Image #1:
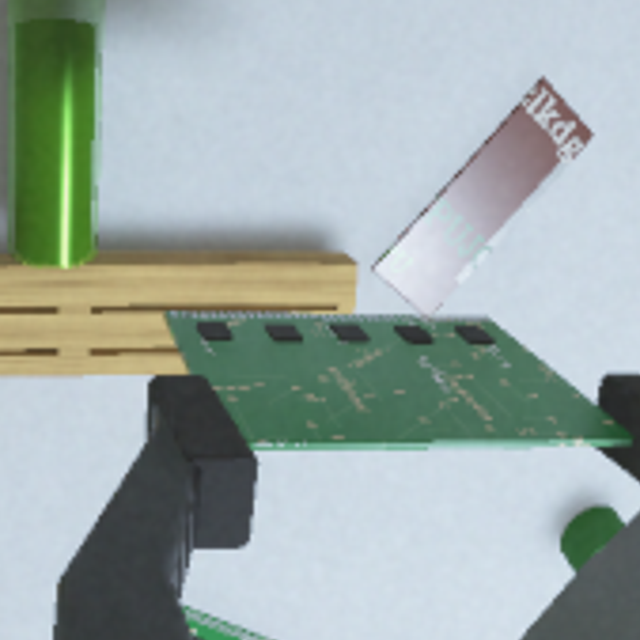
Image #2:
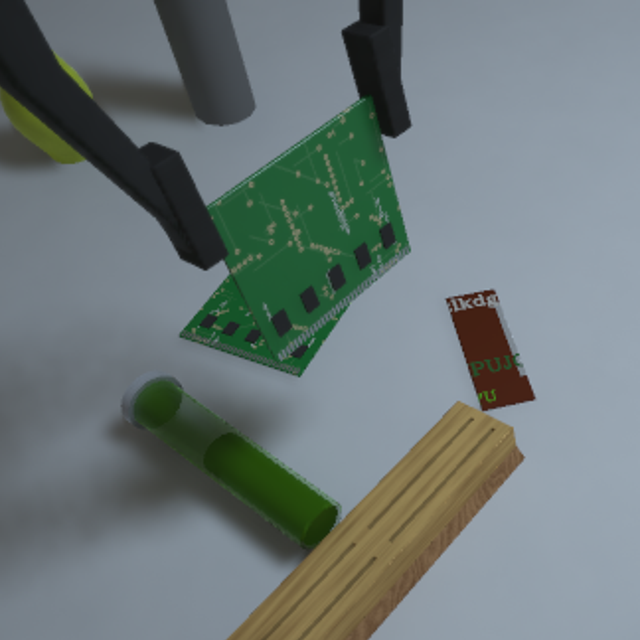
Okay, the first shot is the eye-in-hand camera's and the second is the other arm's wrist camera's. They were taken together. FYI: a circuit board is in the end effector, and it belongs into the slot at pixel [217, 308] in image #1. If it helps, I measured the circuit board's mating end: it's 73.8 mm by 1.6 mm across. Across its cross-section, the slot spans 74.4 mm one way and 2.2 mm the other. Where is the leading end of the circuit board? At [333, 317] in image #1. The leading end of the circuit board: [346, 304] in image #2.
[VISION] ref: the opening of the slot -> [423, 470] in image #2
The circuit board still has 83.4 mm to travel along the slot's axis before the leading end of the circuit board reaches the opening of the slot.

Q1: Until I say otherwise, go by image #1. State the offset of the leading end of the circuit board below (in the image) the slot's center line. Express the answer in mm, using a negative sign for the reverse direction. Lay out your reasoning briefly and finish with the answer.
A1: Leading end at [333, 317], slot at [217, 308]
Gap along the axis ≈ 83.4 mm
Pushed straight in, it lands at [243, 233]
Its miss has a component of 75.7 px up in the image
Scale that way ≈ 3.37 px/mm
Offset = 75.7 / 3.37 = 22.5 mm
=> -22.5

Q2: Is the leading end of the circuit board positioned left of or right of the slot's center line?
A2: right
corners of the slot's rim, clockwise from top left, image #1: [94, 306], [335, 304], [334, 311], [93, 313]
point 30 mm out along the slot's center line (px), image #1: [240, 340]
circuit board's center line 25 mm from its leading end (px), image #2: [327, 251]
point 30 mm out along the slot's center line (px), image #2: [408, 428]
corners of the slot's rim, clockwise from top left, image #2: [469, 418], [473, 420], [371, 527], [368, 525]
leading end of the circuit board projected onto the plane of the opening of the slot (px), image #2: [397, 441]

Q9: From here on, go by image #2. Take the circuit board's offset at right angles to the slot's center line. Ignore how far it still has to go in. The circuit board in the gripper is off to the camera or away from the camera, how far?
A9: Away from the camera, 22.4 mm.
